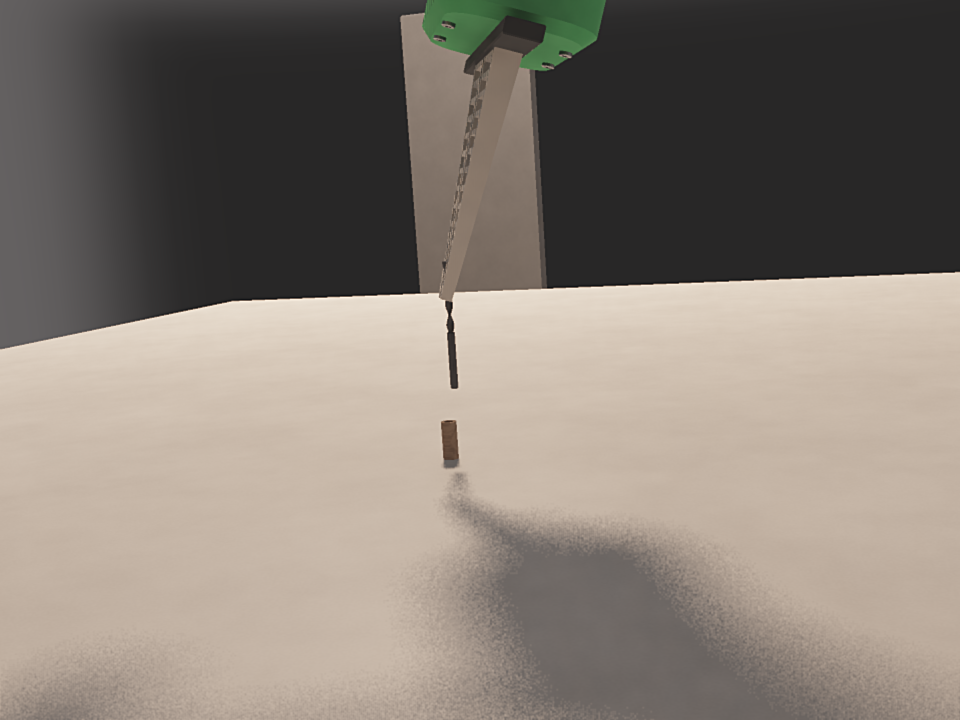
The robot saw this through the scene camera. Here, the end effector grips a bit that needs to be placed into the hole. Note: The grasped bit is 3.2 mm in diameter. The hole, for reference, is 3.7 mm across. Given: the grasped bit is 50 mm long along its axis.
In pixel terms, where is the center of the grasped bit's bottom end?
(454, 388)

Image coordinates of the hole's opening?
(448, 421)

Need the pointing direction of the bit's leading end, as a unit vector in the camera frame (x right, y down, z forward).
[0.06, 0.97, 0.23]

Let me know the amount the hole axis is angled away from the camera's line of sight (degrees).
79 degrees

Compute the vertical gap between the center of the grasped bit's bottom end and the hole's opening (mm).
13 mm

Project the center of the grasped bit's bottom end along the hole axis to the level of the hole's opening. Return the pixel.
(456, 420)

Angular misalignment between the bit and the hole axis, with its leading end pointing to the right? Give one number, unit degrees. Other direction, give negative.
0

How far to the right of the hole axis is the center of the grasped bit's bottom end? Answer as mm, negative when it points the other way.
3

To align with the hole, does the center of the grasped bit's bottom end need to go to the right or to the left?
Left

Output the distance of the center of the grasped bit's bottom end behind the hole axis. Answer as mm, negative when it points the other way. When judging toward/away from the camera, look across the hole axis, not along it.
1
